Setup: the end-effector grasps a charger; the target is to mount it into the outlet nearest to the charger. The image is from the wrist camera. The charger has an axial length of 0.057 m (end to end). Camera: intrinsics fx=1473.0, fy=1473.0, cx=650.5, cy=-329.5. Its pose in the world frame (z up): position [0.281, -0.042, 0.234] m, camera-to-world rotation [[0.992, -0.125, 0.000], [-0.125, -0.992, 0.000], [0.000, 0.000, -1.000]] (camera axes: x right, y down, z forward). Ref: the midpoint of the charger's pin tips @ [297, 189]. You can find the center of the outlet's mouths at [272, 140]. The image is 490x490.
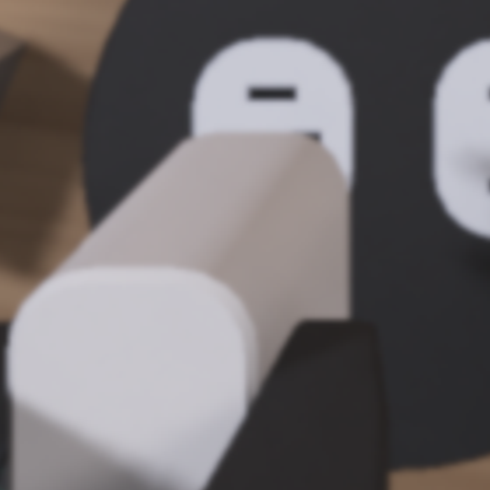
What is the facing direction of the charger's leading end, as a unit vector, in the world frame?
[0.00, 0.00, -1.00]
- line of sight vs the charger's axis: 23°
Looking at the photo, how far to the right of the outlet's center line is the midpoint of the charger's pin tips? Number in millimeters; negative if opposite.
9.1
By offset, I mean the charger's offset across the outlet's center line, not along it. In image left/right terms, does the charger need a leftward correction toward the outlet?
Yes
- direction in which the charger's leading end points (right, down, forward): [0.00, 0.00, 1.00]
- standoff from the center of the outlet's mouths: 24.2 mm
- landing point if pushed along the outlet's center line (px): [339, 127]
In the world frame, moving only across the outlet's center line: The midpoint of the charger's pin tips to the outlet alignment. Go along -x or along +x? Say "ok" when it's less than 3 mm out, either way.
-x
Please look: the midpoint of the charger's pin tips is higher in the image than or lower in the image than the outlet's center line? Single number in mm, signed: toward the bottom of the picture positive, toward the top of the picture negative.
-1.7
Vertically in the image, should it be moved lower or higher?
Lower
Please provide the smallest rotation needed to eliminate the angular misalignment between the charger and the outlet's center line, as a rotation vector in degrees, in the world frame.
[0, 0, 0]
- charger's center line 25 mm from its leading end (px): [238, 275]
